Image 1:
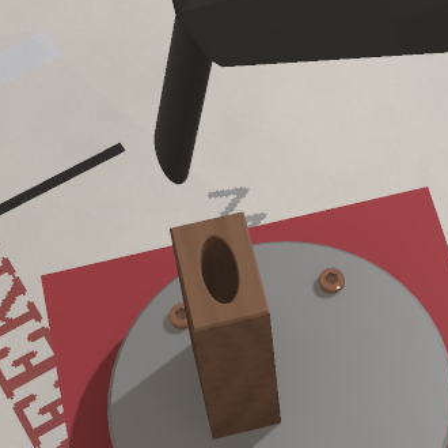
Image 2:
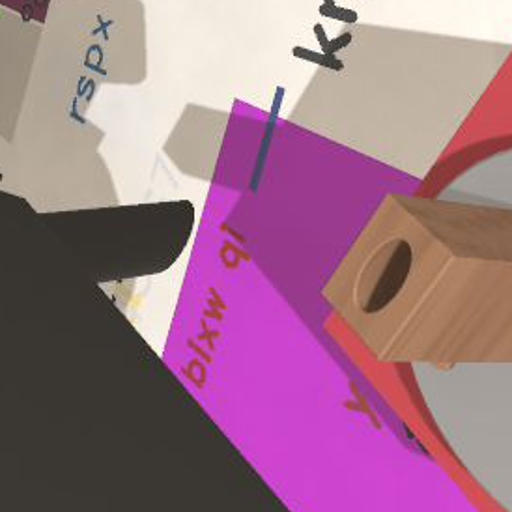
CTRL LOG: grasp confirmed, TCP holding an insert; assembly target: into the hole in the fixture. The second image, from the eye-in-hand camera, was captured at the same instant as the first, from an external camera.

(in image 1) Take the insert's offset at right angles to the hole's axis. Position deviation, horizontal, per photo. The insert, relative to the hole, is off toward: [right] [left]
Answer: Left
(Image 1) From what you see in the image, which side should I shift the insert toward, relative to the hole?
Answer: The right
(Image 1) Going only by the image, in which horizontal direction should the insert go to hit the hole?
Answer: Rightward
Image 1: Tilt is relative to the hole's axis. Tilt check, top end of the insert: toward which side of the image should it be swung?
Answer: Left
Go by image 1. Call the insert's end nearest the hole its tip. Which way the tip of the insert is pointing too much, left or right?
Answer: It points too much to the left.
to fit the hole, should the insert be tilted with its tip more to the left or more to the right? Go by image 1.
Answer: right
